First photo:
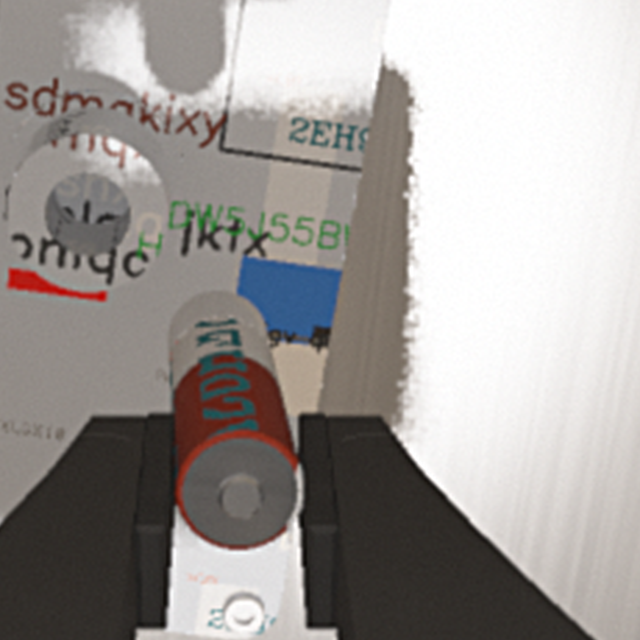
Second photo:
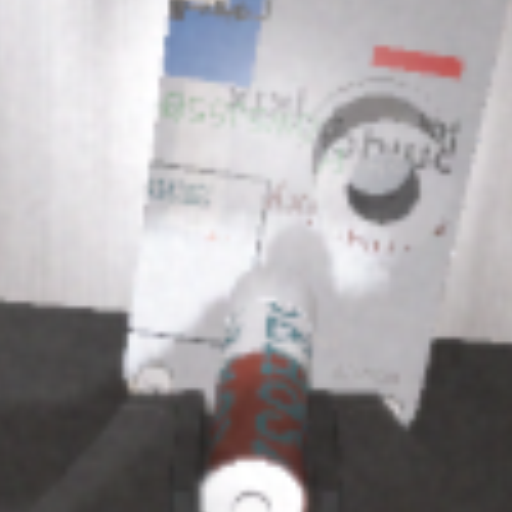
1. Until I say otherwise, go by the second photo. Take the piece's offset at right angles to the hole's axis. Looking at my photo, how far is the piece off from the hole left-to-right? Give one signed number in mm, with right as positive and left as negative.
-16.5 mm
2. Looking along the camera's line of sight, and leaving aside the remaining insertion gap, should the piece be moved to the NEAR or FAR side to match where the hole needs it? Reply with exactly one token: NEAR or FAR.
FAR
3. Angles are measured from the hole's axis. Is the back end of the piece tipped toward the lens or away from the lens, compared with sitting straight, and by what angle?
Away from the lens, 3.7°
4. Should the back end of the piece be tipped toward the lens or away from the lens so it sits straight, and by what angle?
Toward the lens, 3.7°
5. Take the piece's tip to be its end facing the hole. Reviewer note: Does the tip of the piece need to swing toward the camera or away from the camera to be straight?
The tip needs to swing 3.7° away from the camera.
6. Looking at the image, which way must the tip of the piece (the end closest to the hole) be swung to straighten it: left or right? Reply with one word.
left
